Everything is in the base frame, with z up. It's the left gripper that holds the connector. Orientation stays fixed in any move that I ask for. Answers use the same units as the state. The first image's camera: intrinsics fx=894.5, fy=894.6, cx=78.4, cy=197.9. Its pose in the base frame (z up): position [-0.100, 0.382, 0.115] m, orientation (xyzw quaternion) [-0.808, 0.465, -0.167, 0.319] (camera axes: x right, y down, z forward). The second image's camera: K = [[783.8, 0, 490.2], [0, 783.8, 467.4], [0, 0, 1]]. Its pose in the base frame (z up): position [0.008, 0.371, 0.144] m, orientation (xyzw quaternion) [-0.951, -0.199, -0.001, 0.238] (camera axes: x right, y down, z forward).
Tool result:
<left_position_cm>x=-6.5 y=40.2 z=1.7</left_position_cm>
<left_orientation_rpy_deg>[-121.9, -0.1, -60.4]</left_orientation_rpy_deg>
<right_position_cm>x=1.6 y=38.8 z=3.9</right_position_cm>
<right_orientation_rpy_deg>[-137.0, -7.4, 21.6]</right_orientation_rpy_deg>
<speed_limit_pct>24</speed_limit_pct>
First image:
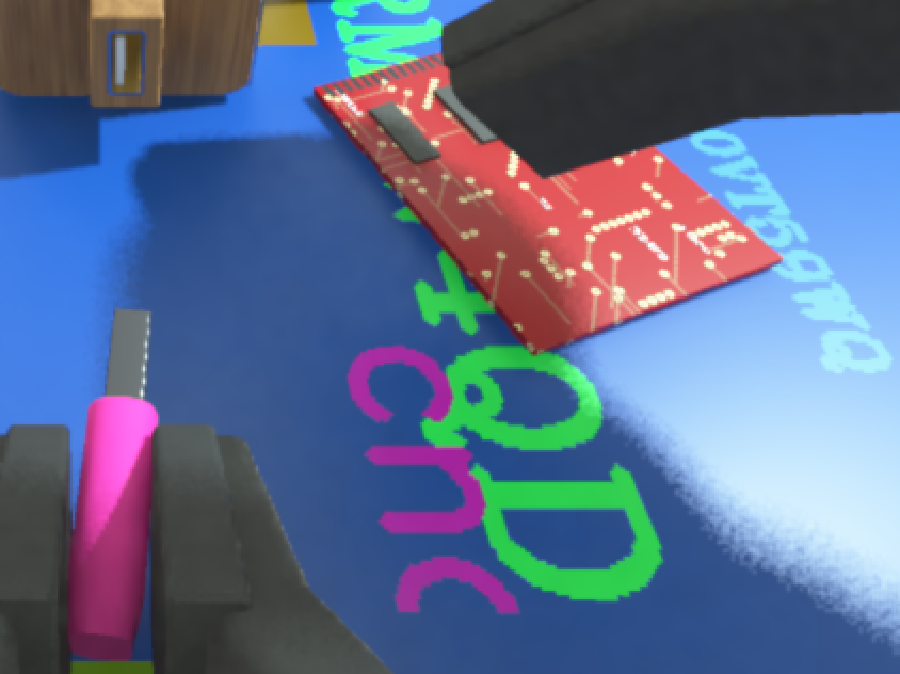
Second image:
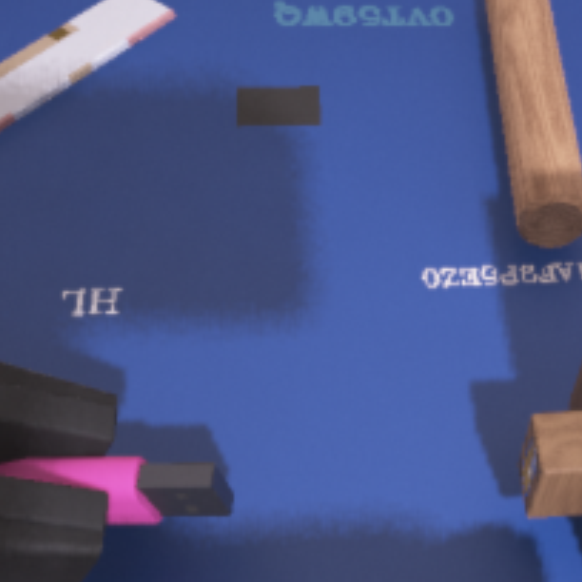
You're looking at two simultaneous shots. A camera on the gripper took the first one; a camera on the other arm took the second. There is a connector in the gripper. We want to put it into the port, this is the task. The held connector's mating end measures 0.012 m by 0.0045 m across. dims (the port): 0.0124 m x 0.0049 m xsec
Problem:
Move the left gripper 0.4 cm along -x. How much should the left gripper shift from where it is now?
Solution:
x=-0.4 y=0.0 z=0.0
